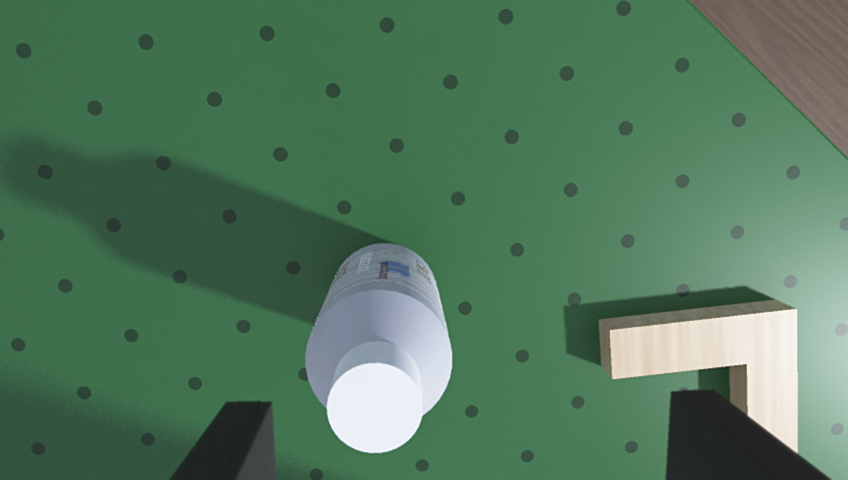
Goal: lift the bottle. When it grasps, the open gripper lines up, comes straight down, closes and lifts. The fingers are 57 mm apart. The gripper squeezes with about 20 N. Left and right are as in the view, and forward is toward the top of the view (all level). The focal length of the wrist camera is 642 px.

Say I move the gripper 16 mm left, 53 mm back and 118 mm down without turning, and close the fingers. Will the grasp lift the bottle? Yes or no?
No
